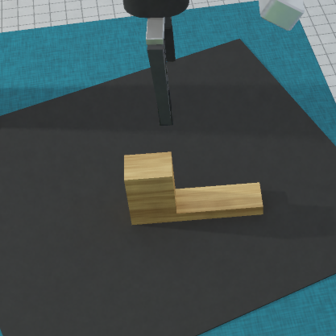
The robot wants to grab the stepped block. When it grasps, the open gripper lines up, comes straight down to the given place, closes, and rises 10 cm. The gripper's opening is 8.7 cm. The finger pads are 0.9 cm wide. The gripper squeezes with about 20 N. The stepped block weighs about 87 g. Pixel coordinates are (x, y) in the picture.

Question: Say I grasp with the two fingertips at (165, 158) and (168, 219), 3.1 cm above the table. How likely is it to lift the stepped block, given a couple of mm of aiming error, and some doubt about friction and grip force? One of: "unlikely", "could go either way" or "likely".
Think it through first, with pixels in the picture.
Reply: Way in: clear.
The fingers overlap it by 3.5 cm from their tips.
Width at the pads: 3.4 cm
Once gripped, the pads press on it head-on.
Weight: about 87 g
Center of mass: (168, 192), 0.2 cm horizontally from the middle of where it's gripped
The pads can hold that.
Answer: likely
